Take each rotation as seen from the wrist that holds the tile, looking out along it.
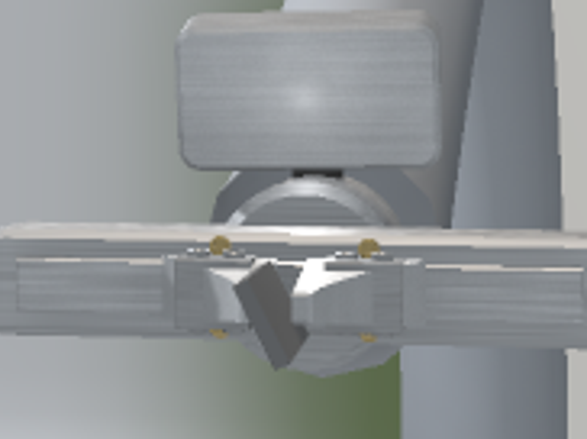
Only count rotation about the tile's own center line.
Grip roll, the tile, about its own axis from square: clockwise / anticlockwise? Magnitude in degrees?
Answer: 28° clockwise
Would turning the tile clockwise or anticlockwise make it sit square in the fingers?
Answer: anticlockwise
